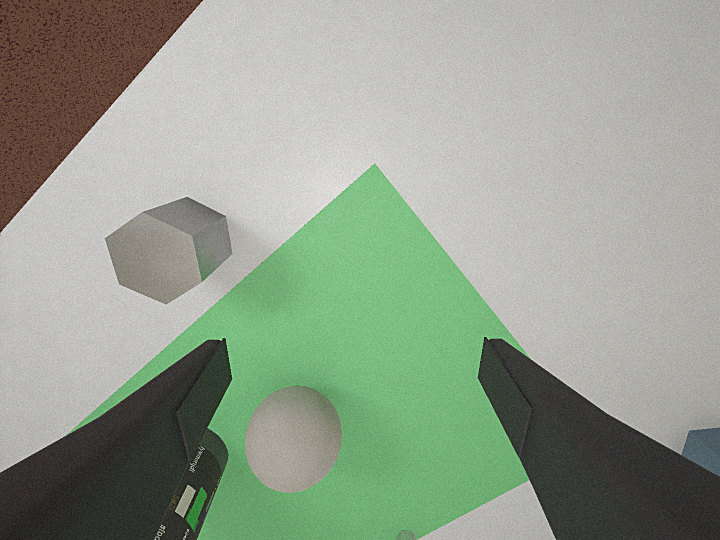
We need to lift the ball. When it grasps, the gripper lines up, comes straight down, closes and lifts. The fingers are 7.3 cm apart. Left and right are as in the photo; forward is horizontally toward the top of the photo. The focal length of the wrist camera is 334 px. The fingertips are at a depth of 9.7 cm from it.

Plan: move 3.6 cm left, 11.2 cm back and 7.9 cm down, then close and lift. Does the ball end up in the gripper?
Yes.

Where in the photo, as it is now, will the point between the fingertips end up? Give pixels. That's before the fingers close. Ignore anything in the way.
(299, 431)
